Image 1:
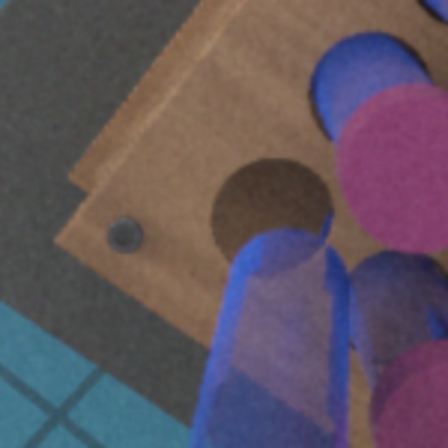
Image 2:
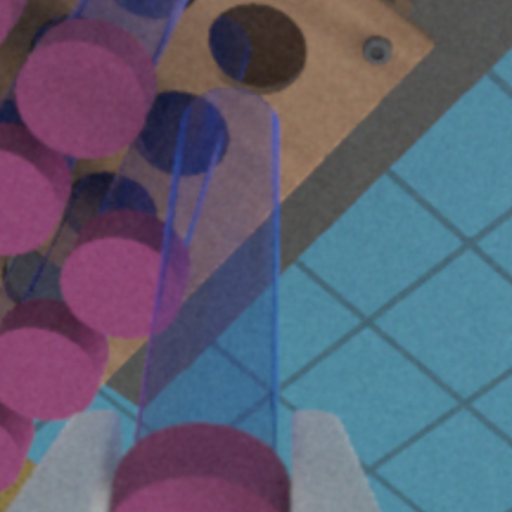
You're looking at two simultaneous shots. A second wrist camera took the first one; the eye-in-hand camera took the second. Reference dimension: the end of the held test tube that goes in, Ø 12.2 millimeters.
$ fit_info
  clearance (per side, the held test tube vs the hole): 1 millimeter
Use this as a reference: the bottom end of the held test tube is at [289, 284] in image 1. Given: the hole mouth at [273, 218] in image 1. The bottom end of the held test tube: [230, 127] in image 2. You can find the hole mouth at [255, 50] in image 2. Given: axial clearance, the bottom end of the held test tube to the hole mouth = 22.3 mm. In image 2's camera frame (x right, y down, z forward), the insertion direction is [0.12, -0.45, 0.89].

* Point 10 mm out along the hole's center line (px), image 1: [280, 244]
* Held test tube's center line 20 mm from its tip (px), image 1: [280, 358]
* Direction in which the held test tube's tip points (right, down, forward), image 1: [0.00, -0.19, 0.98]
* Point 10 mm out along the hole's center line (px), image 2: [245, 83]
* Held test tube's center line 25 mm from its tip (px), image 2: [221, 245]
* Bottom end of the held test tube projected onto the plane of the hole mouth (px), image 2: [256, 46]
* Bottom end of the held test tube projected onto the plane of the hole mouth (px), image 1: [273, 222]
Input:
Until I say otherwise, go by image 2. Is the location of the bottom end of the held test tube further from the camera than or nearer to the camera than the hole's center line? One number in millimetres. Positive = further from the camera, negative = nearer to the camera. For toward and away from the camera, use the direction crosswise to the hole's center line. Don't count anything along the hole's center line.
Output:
0
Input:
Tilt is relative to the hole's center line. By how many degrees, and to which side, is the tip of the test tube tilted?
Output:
6° to the left
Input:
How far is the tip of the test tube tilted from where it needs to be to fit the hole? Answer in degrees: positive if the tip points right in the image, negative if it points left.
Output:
-6°
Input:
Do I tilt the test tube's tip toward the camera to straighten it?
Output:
Yes.
